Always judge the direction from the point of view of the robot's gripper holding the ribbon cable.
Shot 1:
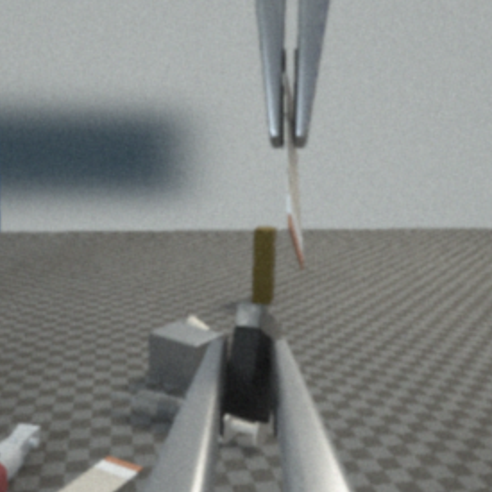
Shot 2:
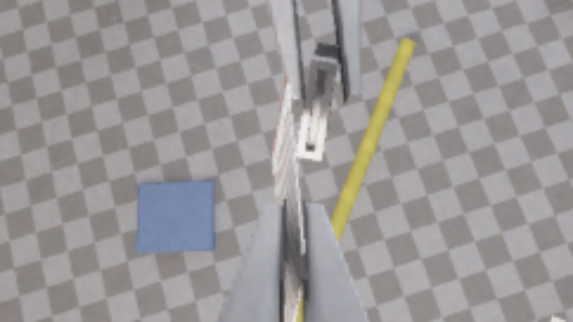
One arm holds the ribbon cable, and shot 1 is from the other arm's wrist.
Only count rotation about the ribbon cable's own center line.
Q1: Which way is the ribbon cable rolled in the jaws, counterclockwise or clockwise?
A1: clockwise
